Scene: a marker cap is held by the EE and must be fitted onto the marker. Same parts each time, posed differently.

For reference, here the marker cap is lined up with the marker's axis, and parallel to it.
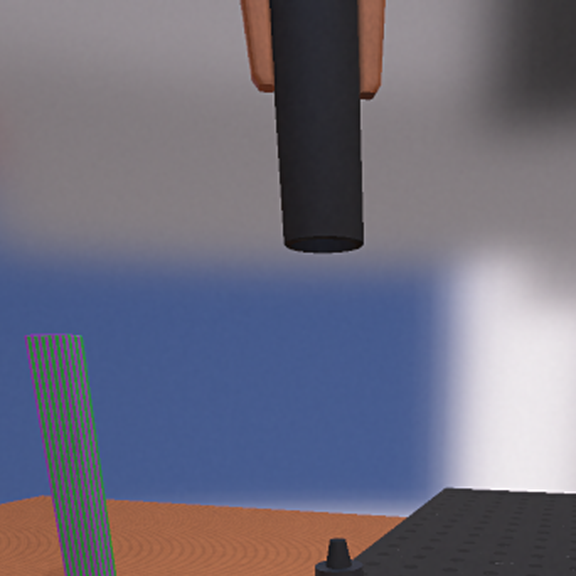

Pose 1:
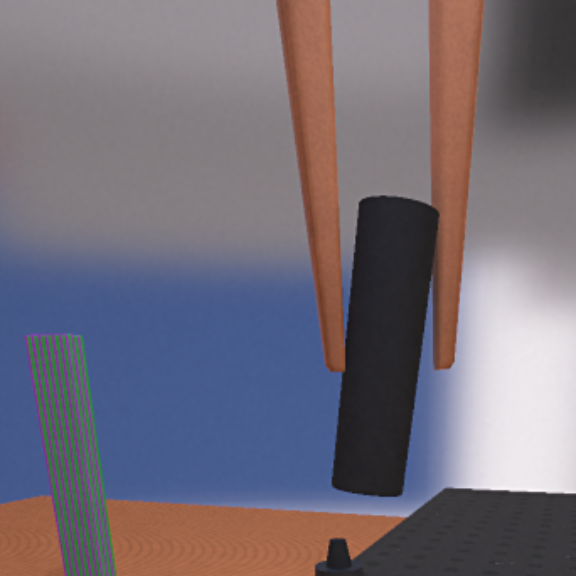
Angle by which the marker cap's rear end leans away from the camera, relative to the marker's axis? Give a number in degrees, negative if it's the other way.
2

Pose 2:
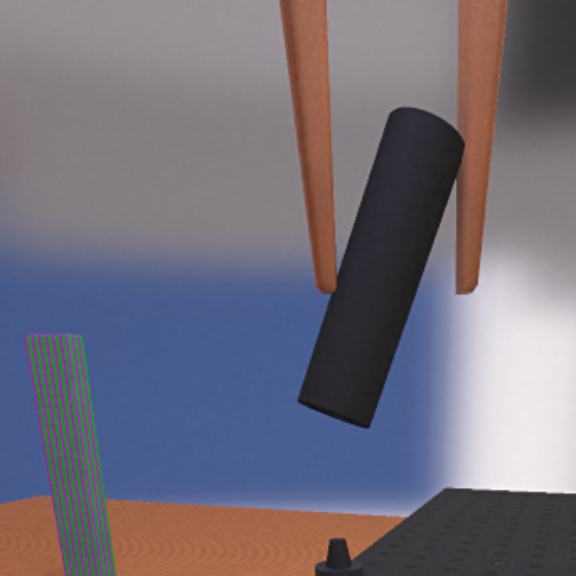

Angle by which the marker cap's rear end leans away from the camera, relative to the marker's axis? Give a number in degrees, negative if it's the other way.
7

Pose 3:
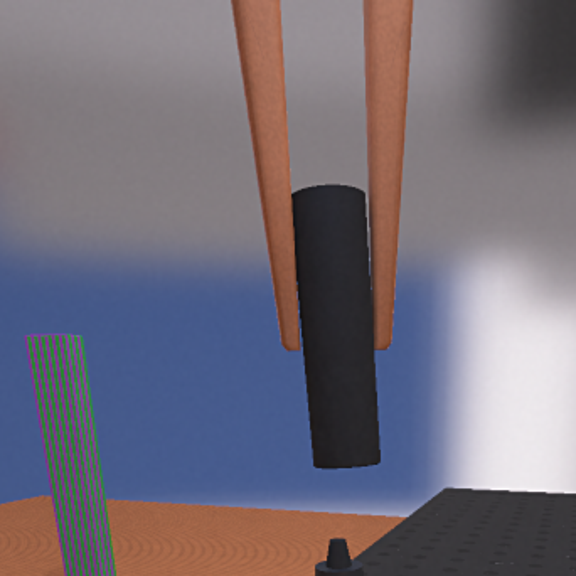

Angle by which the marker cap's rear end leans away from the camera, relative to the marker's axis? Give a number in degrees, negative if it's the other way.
2

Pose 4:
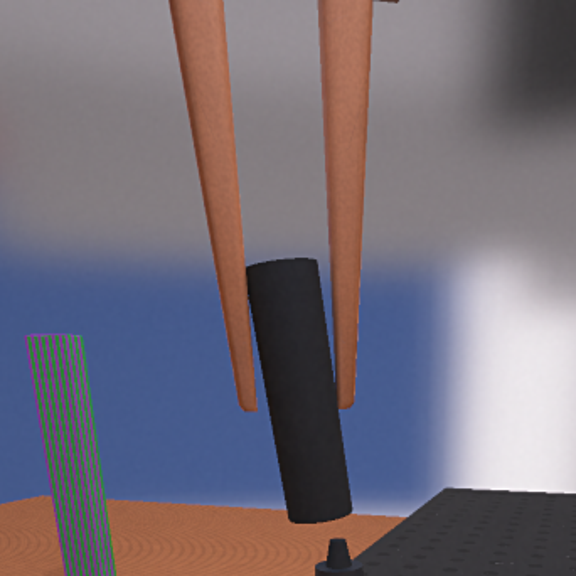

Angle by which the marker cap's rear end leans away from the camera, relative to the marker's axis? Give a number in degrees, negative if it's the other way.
-1

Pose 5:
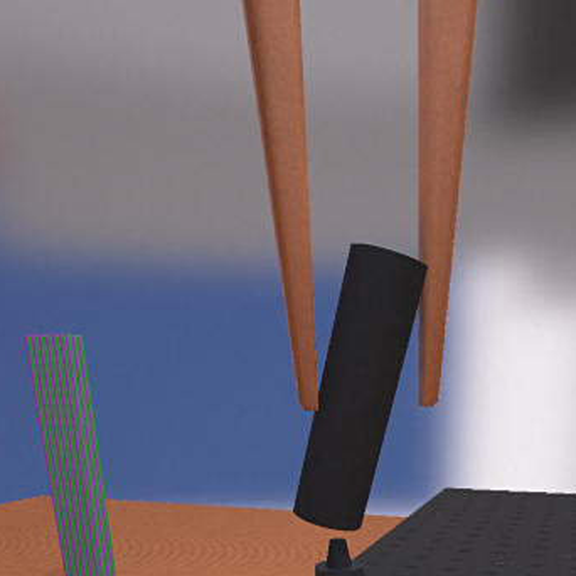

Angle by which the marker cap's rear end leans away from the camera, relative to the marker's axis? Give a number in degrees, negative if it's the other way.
-2
